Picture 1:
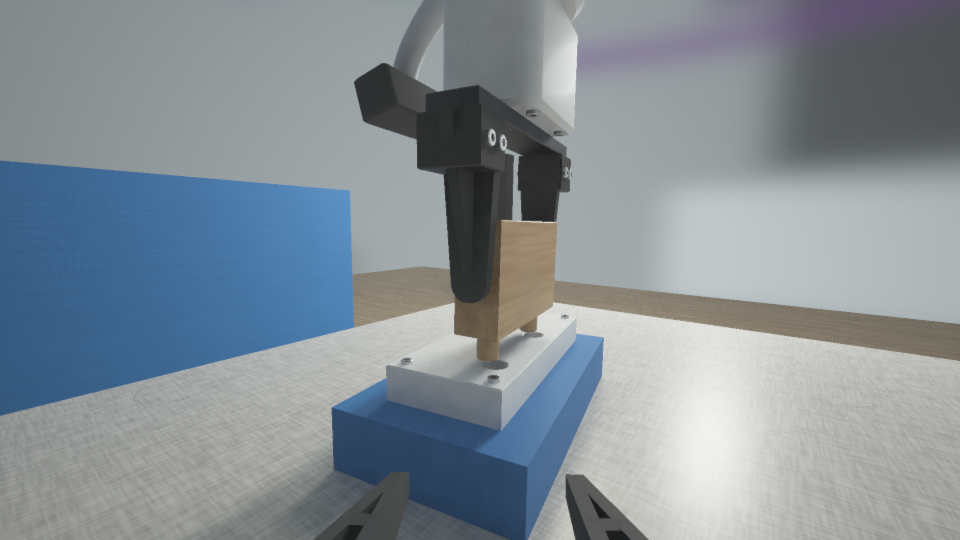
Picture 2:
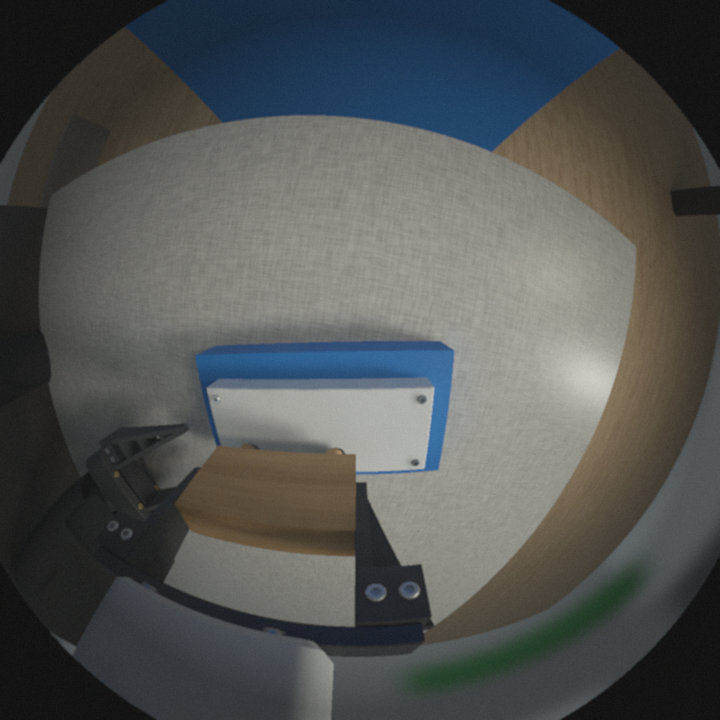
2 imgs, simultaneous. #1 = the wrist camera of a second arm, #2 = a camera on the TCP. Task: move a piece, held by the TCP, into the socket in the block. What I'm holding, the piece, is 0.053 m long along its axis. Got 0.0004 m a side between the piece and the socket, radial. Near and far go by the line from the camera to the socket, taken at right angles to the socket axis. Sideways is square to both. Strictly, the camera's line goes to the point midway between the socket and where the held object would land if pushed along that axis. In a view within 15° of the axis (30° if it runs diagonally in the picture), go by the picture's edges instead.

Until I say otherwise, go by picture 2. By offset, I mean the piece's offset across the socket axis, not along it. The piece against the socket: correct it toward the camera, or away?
away
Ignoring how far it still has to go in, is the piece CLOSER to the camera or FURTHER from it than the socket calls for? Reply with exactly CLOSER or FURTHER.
CLOSER
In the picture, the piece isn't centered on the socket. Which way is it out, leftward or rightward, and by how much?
Leftward, 2 mm
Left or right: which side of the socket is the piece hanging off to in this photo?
left
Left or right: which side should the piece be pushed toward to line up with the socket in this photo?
right
